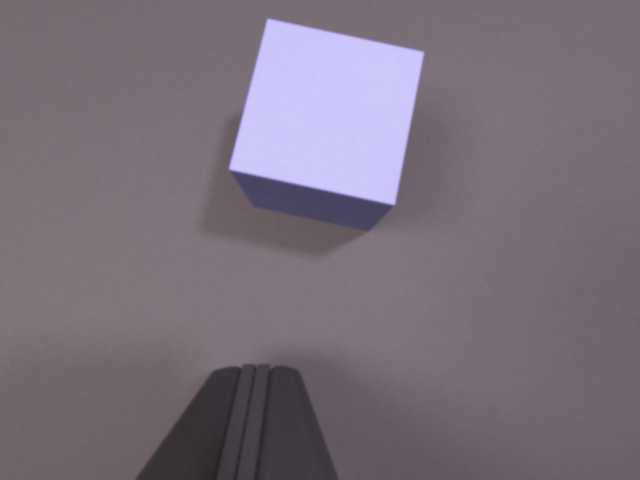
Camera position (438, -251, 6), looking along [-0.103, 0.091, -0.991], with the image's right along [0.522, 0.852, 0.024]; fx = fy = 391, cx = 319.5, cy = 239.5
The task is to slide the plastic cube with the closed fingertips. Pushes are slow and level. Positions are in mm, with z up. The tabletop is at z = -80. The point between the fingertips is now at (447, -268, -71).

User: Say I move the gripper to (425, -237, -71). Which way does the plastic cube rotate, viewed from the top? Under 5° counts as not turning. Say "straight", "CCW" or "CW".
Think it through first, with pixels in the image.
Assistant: The push goes from (257, 381) to (338, 199).
In the image, it goes mostly up.
The center of mass is at (326, 140). Projected to the push's height, it's at (325, 149).
The push's line passes right of the center of mass.
Pushing up, right of the center of mass, turns it counterclockwise.
Answer: CCW
